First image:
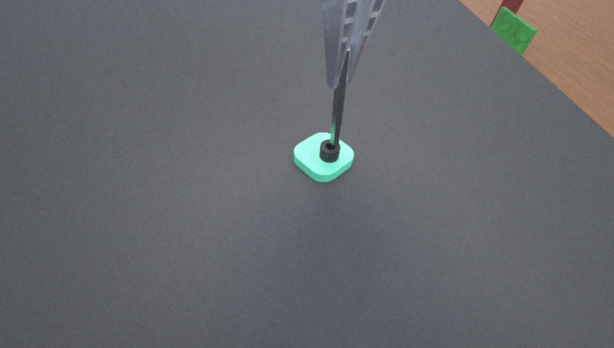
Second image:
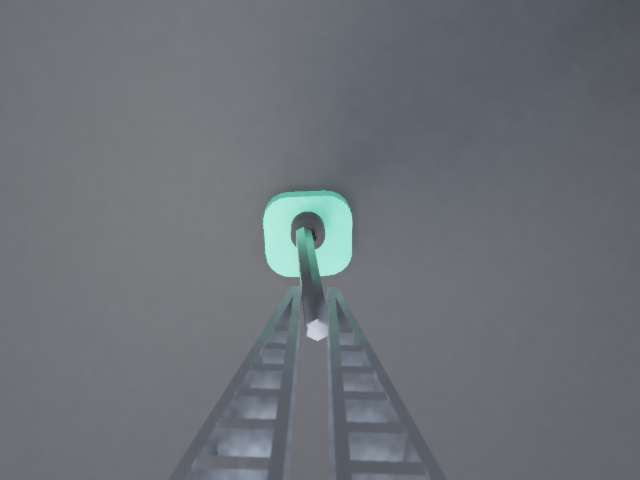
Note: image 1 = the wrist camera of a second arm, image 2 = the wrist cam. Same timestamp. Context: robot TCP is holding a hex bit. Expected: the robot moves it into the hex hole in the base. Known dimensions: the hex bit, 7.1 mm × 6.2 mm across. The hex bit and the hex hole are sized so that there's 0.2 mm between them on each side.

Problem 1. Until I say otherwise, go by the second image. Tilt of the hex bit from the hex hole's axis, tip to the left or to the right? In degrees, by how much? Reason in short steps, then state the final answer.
Tip at (303, 234)
50 mm back along its center line: (313, 299)
If it were straight, that would be at (305, 297)
The difference has a component of 8.0 px to the right
At about 3.38 px/mm, that's 8.0 / 3.38 = 2.4 mm
Its tail end leans asin(2.4 / 50) = 3° that way, so its tip points to the left
=> left, 3°
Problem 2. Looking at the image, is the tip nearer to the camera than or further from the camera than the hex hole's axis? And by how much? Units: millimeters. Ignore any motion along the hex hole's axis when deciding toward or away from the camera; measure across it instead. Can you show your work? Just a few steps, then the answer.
The second image: tip at (303, 234), hex hole at (308, 235)
The first image: tip at (334, 142), hex hole at (330, 146)
Let g be the gap along the axis, d the offset away from the second image's camera, and s the offset to the right in the second image
s ≈ -1.8 mm
In the second image it looks -0.4 mm out along the axis: 0.37 g + 0.93 d + 0.01 s = -0.4
In the first image it looks 2.9 mm out along the axis: 0.73 g + 0.42 d - 0.53 s = 2.9
Solving: g = 3.8 mm, d = -1.9 mm
=> nearer, 1.9 mm
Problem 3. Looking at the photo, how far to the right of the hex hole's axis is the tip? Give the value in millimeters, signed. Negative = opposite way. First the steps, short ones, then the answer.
Tip at (303, 234), hex hole at (308, 235)
Gap along the axis ≈ 3.7 mm
Pushed straight in, it lands at (303, 231)
Its miss has a component of 4.5 px to the left
Scale that way ≈ 2.44 px/mm
Offset = 4.5 / 2.44 = 1.8 mm
=> -1.8
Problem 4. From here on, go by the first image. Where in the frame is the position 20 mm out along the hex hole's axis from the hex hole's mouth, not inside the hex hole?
(333, 123)
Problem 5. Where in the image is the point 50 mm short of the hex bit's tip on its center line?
(341, 76)
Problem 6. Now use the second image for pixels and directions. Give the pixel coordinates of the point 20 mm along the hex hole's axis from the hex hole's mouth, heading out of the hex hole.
(309, 255)
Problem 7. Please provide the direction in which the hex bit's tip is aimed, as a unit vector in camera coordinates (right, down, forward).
[-0.07, -0.41, 0.91]
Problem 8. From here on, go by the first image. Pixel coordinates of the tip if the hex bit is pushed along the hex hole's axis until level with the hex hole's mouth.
(334, 146)
